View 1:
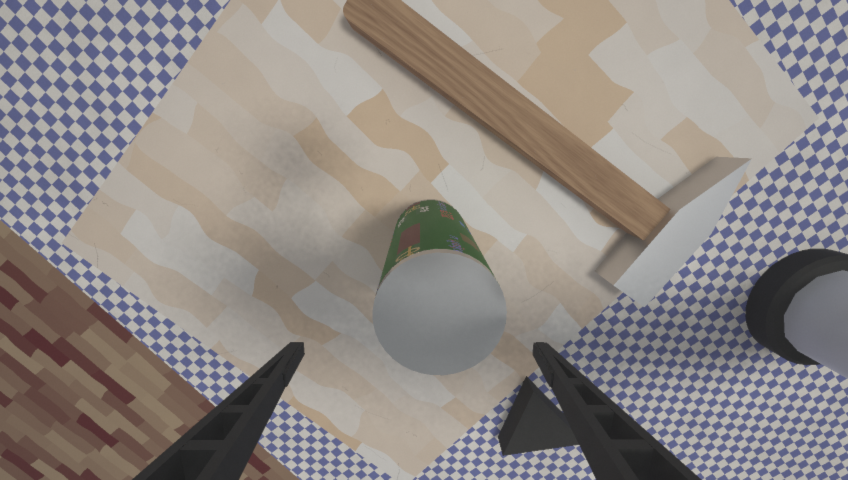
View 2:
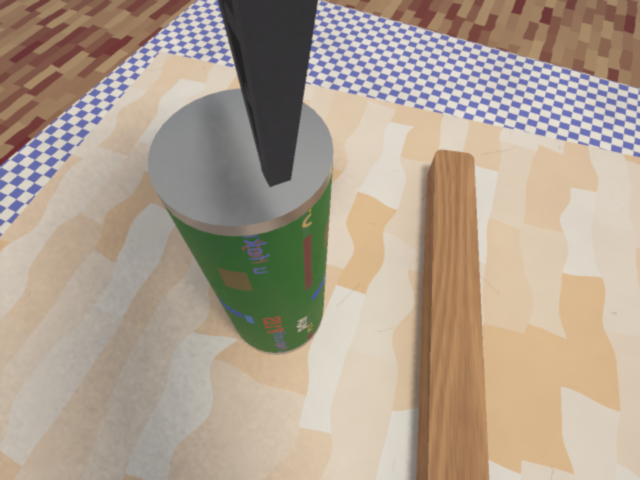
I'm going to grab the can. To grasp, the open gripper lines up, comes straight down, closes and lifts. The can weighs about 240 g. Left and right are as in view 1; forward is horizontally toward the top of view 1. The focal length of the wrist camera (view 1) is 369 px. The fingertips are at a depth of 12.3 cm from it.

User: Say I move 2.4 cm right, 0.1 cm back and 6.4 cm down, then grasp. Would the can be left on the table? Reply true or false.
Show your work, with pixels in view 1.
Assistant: Open fingertips: (392, 280) and (542, 281)
Their height above the table: 9.3 cm
Way in: a finger hits the can at (382, 323).
Answer: true
